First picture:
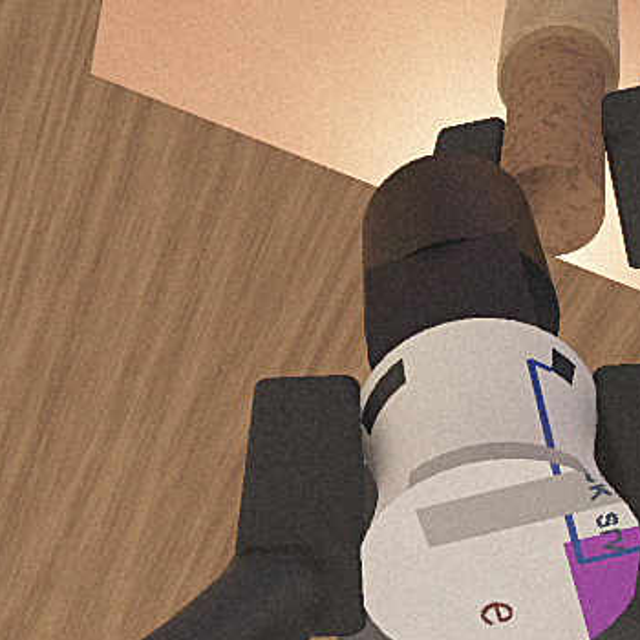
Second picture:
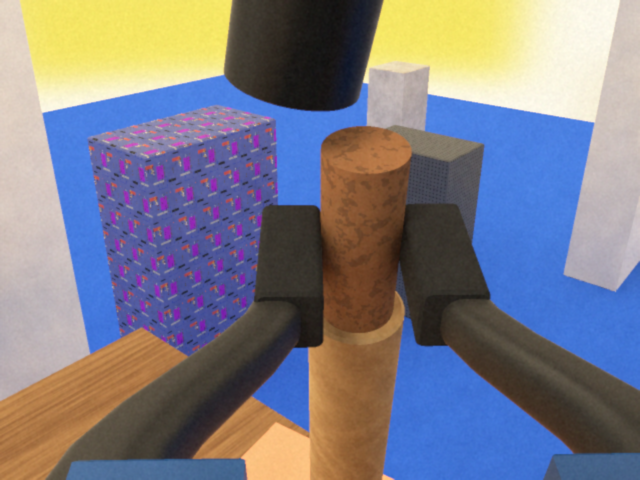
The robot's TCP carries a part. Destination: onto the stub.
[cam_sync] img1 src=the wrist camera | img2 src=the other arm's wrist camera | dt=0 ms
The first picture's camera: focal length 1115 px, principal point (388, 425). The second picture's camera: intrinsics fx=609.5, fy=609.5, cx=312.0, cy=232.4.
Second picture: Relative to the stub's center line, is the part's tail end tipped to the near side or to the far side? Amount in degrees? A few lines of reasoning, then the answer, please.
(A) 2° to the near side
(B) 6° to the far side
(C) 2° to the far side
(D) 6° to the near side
Leading end at (292, 83)
10 mm back along its center line: (304, 13)
If it were straight, that would be at (290, 14)
The difference has a component of 2.7 px to the far side
At about 2.63 px/mm, that's 2.7 / 2.63 = 1.0 mm
Its tail end leans asin(1.0 / 10) = 6° that way, so its leading end points to the near side
Answer: B
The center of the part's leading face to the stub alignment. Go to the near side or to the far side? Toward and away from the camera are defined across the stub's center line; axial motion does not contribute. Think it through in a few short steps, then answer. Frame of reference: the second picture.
The second picture: leading end at (292, 83), stub at (366, 148)
The first picture: leading end at (447, 232), stub at (549, 212)
Let g be the gap along the axis, d the offset away from the second picture's camera, and s the offset to the right in the second picture
s ≈ -11.1 mm
In the second picture it looks 8.9 mm out along the axis: 0.85 g + 0.52 d + 0.04 s = 8.9
In the first picture it looks 2.7 mm out along the axis: 0.56 g - 0.81 d - 0.18 s = 2.7
Solving: g = 8.1 mm, d = 4.7 mm
Answer: Near side
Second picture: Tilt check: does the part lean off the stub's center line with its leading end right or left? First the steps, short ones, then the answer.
Leading end at (292, 83)
10 mm back along its center line: (304, 13)
If it were straight, that would be at (290, 14)
The difference has a component of 14.3 px right
At about 7.31 px/mm, that's 14.3 / 7.31 = 2.0 mm
Its tail end leans asin(2.0 / 10) = 12° that way, so its leading end points left
Answer: Left
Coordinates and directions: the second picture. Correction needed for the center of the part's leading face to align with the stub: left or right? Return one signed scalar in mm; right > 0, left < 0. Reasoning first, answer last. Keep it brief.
Leading end at (292, 83), stub at (366, 148)
Gap along the axis ≈ 8.1 mm
Pushed straight on, it lands at (293, 131)
Its miss has a component of 73.0 px left
Scale that way ≈ 6.61 px/mm
Offset = 73.0 / 6.61 = 11.0 mm
Answer: 11.0
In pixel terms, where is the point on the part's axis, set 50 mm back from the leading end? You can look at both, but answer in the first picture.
(490, 511)
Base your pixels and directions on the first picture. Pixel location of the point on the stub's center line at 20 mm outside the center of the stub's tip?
(543, 315)
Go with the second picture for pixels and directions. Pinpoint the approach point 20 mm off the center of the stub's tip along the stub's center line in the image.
(374, 13)
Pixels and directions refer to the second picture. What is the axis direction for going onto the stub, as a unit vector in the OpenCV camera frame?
[0.00, 0.77, 0.63]
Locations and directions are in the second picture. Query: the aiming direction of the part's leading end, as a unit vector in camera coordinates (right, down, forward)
[-0.20, 0.82, 0.54]
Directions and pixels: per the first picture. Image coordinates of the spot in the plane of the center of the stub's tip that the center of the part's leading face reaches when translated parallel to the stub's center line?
(453, 193)
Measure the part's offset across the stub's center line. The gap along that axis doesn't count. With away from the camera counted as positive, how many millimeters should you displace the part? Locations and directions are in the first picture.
1.3 mm
